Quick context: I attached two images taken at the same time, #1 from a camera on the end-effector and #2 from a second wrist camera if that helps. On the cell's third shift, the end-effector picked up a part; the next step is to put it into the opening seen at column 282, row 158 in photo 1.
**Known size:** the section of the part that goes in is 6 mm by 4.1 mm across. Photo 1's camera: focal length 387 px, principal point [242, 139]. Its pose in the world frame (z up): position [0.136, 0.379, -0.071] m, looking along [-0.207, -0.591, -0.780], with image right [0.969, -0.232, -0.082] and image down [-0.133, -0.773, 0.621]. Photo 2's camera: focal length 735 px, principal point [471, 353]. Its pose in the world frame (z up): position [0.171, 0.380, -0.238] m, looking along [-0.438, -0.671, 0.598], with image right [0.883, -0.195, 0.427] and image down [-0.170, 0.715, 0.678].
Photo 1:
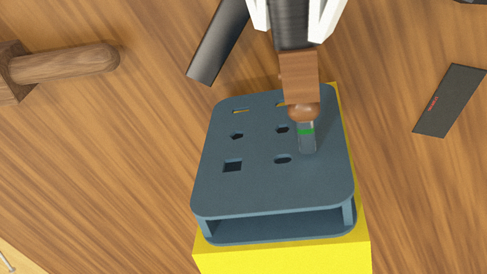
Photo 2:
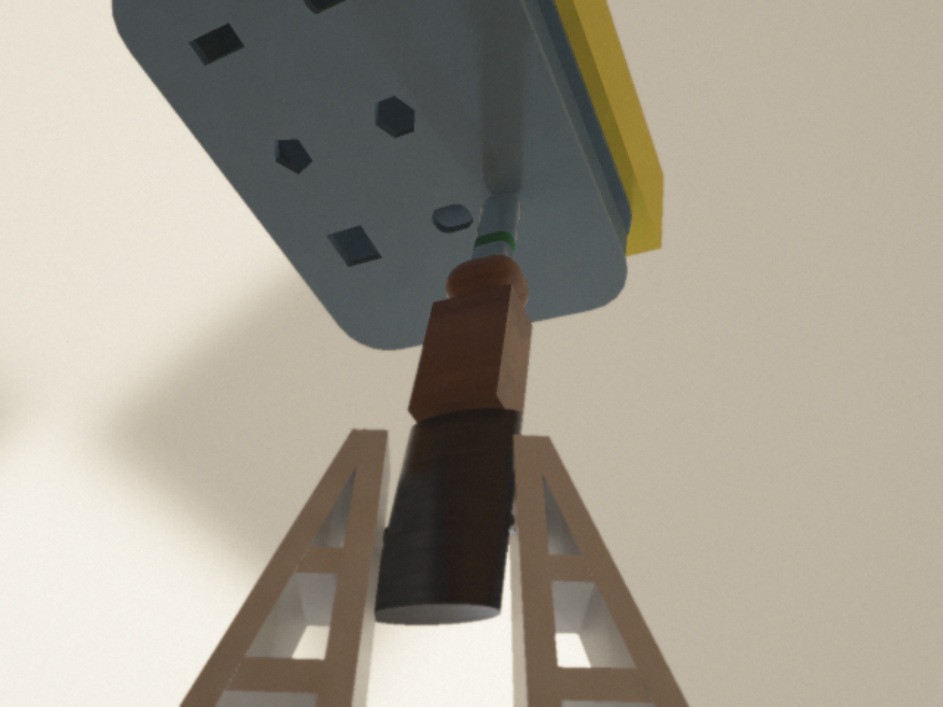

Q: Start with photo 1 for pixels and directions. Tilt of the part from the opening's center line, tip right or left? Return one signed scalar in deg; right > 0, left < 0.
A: -3
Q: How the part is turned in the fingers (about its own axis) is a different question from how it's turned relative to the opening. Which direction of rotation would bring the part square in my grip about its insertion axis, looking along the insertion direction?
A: Clockwise
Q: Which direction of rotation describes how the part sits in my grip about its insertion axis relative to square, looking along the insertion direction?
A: Counterclockwise
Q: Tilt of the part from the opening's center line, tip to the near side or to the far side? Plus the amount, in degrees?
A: Far side, 3°
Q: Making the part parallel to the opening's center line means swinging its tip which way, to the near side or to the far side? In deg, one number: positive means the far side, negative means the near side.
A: -3
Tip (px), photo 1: [307, 150]
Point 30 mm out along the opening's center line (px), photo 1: [267, 91]
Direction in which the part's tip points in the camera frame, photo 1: [0.18, 0.75, 0.63]
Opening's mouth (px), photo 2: [451, 218]
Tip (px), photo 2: [501, 205]
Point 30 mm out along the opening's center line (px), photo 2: [405, 348]
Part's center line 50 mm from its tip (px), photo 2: [455, 473]
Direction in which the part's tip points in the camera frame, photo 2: [0.13, -0.73, 0.67]
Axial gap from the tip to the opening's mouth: 2 mm
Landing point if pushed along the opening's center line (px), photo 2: [503, 198]
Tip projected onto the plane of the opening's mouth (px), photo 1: [308, 154]
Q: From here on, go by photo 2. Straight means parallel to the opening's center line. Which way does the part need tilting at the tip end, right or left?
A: Right
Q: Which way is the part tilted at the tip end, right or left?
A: Left
